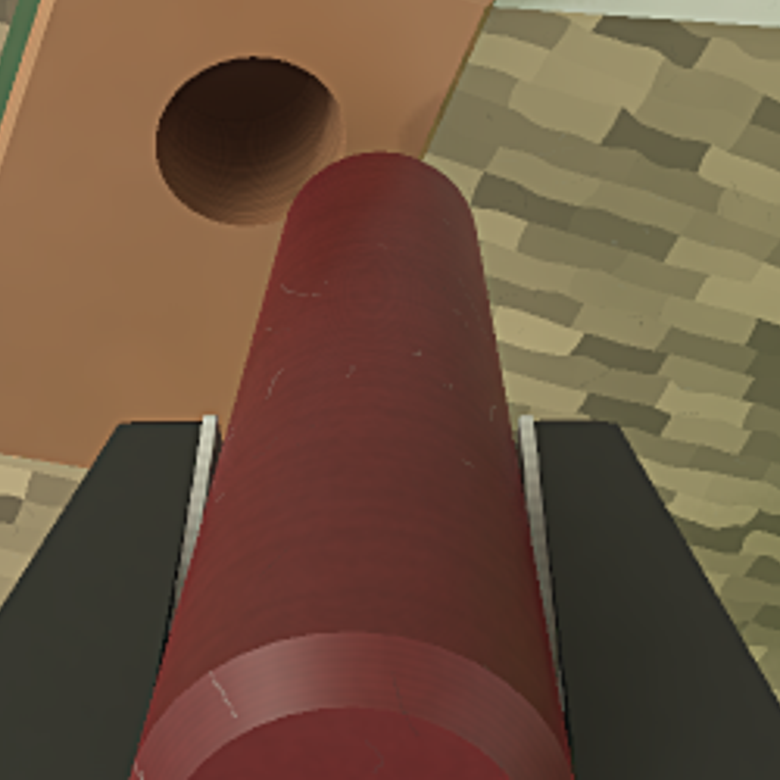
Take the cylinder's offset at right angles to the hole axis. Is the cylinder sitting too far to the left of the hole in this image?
No
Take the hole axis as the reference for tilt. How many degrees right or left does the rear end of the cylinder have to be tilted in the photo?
9° right.
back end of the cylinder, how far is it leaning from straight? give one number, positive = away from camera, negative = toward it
-11°
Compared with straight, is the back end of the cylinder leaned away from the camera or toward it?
Toward the camera
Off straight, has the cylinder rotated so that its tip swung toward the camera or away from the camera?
Away from the camera
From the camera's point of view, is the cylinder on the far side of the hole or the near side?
The far side
